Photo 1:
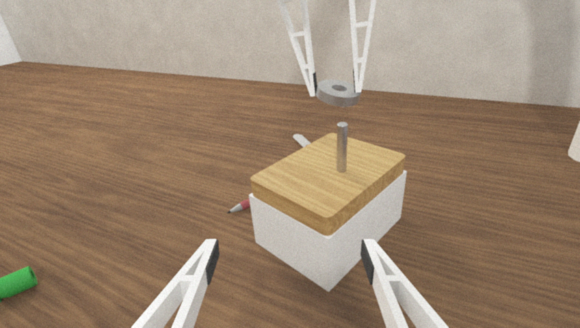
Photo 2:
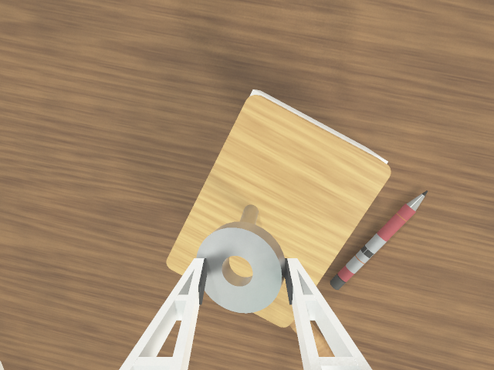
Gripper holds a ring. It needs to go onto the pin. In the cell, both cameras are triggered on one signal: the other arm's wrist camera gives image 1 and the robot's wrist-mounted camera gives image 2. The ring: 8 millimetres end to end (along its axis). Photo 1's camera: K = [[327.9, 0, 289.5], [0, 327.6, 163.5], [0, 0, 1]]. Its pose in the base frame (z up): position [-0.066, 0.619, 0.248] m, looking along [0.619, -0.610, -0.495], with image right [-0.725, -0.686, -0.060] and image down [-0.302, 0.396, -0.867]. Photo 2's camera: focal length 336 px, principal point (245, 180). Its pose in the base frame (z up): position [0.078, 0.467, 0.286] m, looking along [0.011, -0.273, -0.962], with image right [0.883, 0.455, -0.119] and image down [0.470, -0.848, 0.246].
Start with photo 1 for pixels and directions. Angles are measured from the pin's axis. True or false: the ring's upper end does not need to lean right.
true
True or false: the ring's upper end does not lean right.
false
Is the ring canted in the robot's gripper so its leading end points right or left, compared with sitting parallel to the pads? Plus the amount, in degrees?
Left, 18°
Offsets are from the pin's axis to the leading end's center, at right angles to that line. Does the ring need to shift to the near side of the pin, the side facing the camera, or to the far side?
far
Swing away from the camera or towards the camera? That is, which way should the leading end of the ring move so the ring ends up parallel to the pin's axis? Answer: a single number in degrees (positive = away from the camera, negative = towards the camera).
-5
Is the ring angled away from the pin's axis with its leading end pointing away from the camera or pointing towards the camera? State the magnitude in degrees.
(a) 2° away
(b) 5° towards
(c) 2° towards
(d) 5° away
d
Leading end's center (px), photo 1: (337, 97)
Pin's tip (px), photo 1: (342, 123)
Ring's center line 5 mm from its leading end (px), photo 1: (338, 91)
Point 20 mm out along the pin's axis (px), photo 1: (342, 102)
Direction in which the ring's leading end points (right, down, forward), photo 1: [-0.11, 0.81, 0.58]
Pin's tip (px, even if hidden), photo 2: (241, 243)
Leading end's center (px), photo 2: (243, 262)
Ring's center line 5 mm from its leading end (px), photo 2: (239, 267)
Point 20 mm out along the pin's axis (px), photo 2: (235, 262)
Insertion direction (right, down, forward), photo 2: [0.12, -0.25, 0.96]
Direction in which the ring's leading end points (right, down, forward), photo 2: [0.31, -0.18, 0.93]
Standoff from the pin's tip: 25 mm
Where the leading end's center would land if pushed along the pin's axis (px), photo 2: (249, 238)
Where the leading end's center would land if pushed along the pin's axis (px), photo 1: (337, 124)
